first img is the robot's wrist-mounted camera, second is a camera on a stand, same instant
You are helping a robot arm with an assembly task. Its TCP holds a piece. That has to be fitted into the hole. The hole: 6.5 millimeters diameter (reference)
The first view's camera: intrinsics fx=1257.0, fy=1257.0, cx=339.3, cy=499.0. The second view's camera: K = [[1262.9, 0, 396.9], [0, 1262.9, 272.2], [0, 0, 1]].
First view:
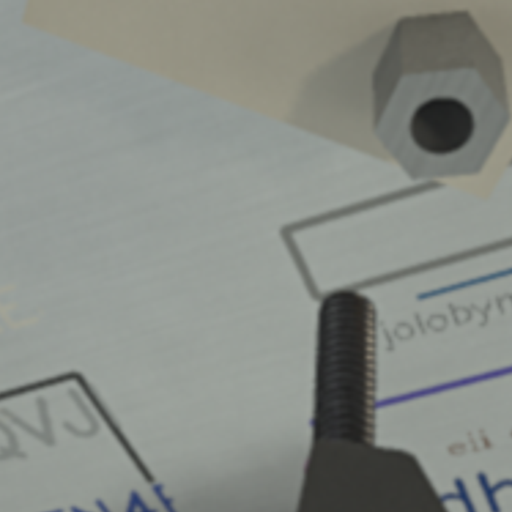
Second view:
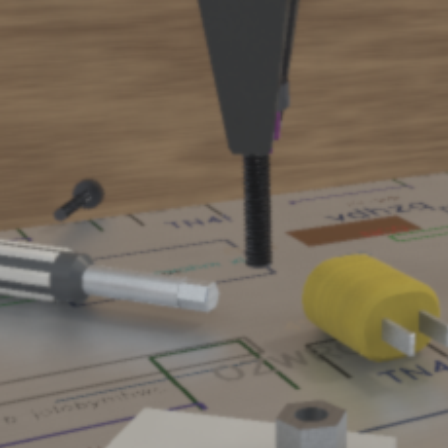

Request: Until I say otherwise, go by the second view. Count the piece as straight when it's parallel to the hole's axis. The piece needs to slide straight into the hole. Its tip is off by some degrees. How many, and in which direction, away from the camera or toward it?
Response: 3 degrees, away from the camera.
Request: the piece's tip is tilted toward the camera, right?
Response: no
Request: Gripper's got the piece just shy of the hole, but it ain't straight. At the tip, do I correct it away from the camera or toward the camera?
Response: Toward
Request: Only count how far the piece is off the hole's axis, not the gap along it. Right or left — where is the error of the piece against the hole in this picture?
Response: Left
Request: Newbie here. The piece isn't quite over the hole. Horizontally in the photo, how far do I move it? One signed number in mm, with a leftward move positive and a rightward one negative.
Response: -9.4 mm
